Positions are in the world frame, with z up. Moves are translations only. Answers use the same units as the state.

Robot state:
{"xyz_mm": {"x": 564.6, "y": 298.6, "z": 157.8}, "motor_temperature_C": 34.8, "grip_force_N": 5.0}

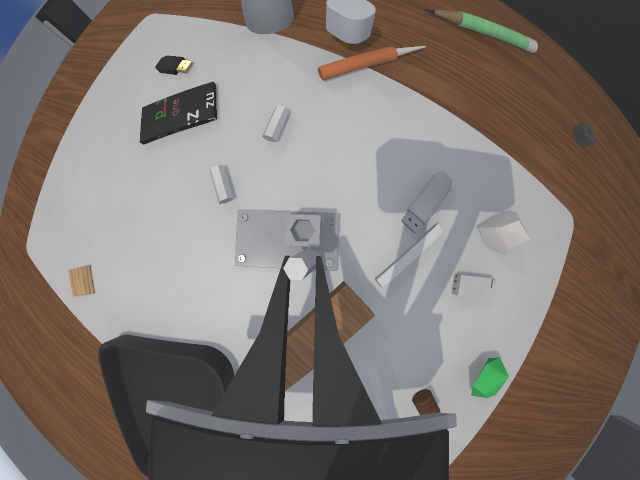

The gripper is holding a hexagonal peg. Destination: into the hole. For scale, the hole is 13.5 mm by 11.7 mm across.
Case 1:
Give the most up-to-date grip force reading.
5.0 N

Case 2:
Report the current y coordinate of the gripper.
298.6 mm
